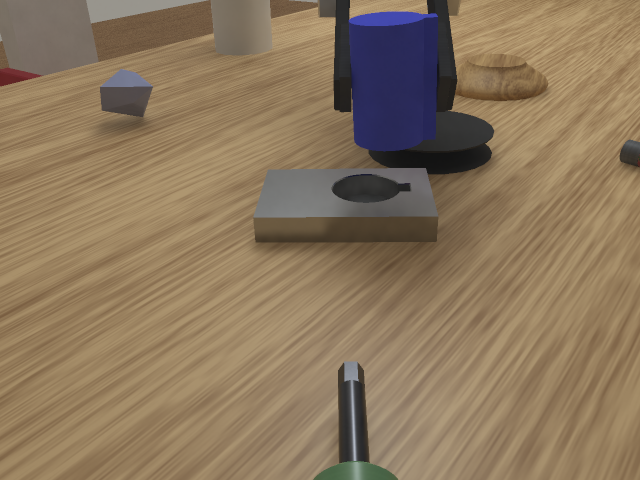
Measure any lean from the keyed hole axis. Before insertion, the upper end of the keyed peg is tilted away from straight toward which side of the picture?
Left

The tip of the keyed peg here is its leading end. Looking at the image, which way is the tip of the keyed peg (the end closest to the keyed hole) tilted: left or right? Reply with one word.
right

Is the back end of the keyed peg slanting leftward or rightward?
It slants leftward.

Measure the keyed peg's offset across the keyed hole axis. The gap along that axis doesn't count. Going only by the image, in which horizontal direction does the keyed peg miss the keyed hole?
Rightward

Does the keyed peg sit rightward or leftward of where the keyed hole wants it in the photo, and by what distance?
Rightward, 11.4 mm

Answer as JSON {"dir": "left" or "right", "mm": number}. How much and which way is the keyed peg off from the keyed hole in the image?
{"dir": "right", "mm": 11.4}
